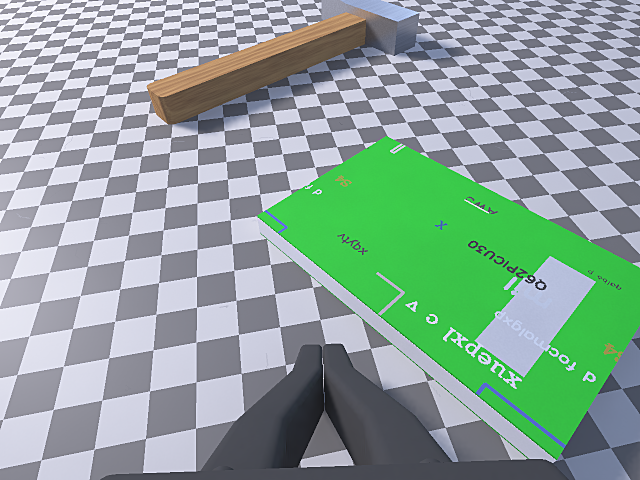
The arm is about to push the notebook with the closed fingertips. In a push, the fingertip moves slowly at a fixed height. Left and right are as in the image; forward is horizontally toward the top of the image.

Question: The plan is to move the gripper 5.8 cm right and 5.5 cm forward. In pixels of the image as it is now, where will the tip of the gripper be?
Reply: [445, 253]

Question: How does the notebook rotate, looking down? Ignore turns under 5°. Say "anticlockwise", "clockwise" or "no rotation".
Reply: no rotation

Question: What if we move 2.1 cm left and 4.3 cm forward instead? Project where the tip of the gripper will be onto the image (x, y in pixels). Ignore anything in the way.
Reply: [276, 276]

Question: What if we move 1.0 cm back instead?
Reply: [323, 391]
